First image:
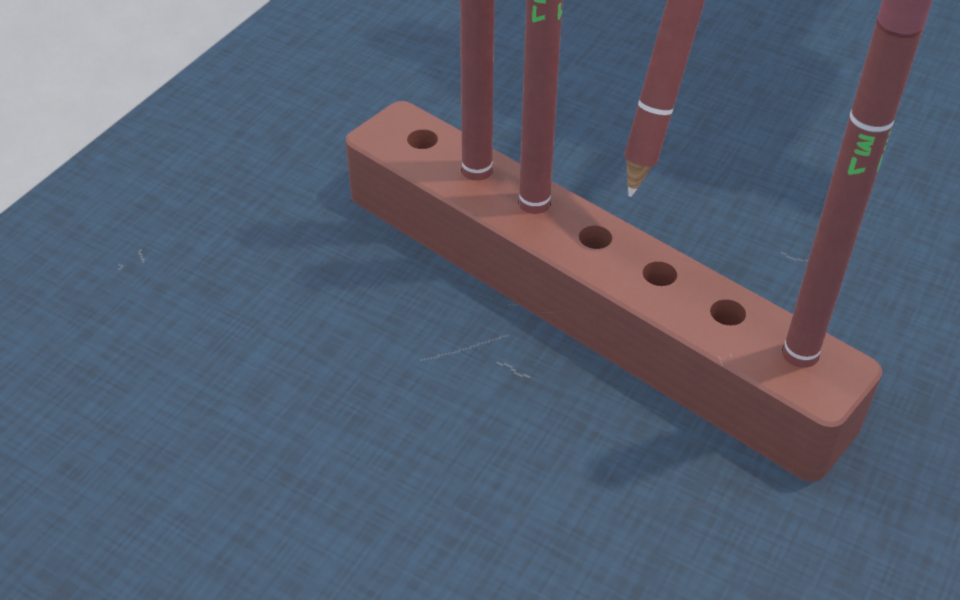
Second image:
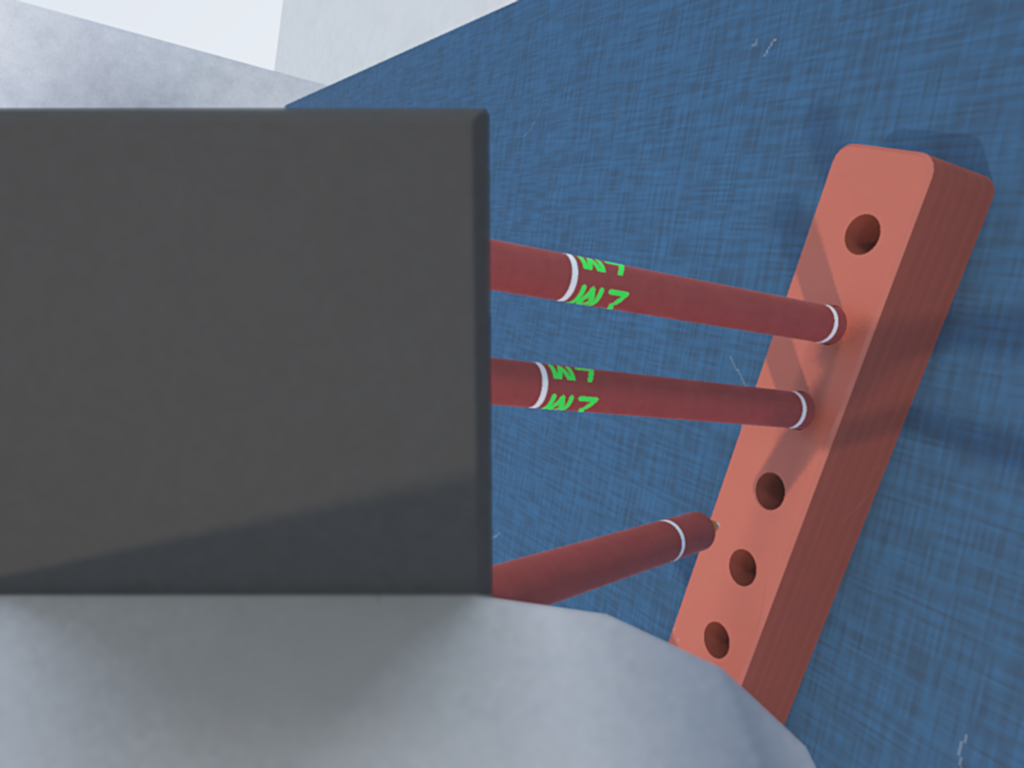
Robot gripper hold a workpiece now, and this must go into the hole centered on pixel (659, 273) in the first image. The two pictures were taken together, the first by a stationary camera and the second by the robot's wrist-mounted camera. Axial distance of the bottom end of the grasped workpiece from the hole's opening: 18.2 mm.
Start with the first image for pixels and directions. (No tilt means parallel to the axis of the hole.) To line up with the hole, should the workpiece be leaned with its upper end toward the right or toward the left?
Its upper end should be leaned toward the left.

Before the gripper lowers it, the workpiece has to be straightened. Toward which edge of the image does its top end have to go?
Left

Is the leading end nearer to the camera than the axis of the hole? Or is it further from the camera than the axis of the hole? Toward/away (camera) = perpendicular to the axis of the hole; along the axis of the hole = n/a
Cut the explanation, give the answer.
further

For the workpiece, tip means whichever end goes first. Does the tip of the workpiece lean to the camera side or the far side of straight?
It leans to the camera side, by 19°.

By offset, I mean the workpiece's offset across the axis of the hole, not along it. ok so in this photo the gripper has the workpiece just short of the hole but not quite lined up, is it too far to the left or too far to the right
too far to the left

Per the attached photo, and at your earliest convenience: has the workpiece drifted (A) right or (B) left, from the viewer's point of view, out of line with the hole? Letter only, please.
B
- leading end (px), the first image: [630, 195]
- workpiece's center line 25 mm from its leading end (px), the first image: [654, 111]
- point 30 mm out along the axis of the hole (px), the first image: [672, 193]
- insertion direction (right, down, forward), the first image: [0.00, 0.68, 0.73]
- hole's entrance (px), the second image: [742, 567]
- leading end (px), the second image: [718, 524]
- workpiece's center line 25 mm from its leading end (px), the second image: [668, 540]
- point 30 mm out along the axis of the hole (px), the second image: [655, 571]
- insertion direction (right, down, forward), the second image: [0.86, 0.08, 0.51]
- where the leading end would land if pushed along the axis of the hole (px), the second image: [769, 524]
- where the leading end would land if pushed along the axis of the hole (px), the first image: [624, 243]
